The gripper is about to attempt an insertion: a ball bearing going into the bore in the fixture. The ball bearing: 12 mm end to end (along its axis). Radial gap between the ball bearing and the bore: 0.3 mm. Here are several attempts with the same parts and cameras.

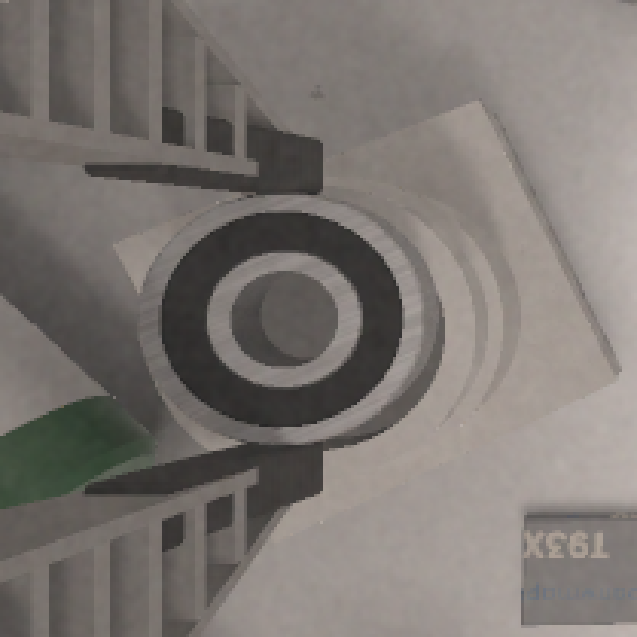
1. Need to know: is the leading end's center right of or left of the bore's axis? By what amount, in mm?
0.5 mm left

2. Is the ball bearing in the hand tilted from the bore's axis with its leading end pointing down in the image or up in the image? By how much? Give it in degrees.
1° up

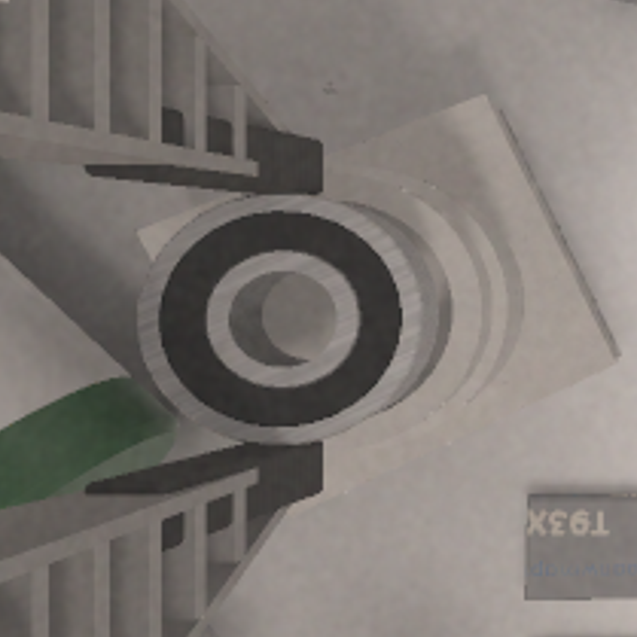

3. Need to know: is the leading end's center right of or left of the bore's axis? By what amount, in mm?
0.0 mm

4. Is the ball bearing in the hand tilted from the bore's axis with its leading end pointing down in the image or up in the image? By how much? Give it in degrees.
0°

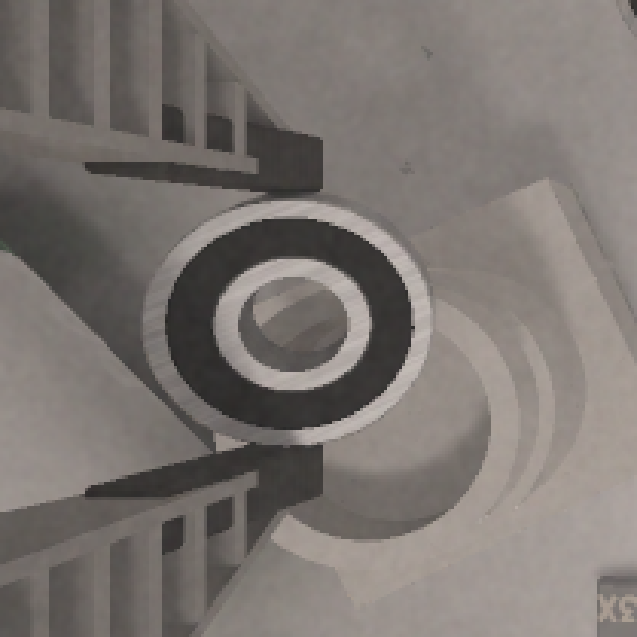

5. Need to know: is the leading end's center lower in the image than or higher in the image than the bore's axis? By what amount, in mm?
16.6 mm higher

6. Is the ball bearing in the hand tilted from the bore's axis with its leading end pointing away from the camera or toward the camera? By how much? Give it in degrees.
14° away

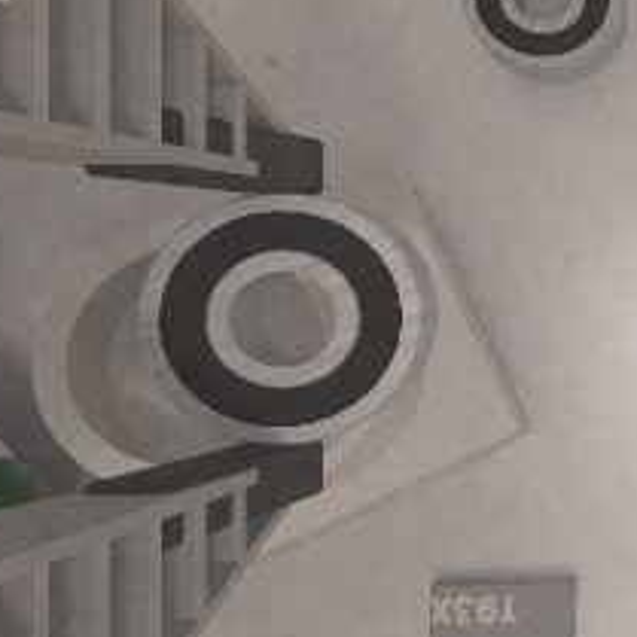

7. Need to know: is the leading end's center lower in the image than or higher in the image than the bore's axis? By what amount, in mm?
8.4 mm higher

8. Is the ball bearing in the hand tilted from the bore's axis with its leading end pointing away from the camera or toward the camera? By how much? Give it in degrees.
3° away
